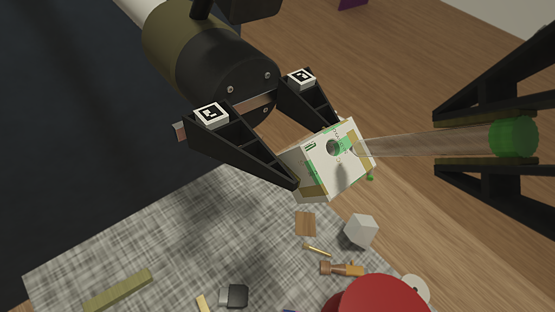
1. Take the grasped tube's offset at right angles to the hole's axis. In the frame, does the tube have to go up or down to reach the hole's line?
It has to go up in the frame.

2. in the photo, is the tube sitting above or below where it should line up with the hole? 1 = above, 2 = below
2

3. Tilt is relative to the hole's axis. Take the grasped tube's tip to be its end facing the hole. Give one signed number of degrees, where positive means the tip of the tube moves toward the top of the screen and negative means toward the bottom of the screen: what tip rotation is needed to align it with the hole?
-7

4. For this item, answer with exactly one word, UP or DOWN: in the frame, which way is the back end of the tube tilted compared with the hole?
DOWN

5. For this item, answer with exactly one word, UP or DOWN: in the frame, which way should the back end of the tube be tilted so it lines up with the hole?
UP

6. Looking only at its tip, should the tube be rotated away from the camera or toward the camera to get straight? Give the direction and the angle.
Toward the camera, 10°

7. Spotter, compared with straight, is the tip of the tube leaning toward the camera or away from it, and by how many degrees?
Away from the camera, 10°

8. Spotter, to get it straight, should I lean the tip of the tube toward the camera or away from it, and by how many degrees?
Toward the camera, 10°
